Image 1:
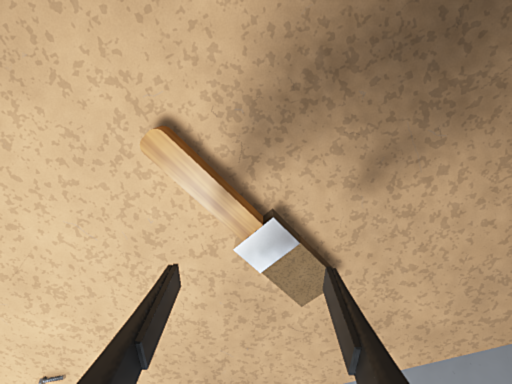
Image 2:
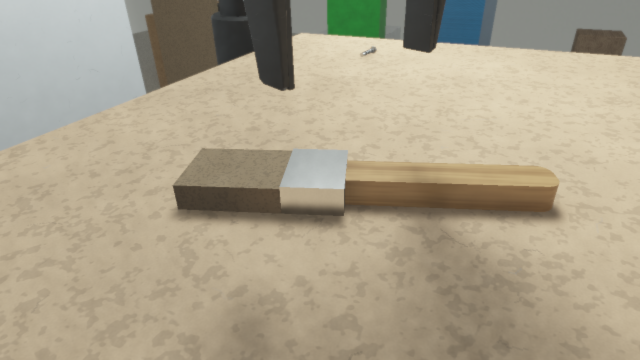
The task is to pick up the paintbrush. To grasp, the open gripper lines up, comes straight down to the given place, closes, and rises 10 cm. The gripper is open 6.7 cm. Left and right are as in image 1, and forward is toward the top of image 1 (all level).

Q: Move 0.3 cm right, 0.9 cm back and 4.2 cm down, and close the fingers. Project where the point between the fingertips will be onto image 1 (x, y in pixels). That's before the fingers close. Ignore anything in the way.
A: (258, 241)

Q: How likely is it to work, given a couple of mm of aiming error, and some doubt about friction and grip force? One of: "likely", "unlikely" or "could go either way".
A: unlikely

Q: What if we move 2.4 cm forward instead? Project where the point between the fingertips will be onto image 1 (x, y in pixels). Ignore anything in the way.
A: (251, 232)

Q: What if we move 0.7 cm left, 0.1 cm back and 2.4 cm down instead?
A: (241, 247)

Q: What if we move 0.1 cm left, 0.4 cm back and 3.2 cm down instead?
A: (251, 244)

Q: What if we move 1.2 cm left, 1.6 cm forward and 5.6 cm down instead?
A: (236, 196)
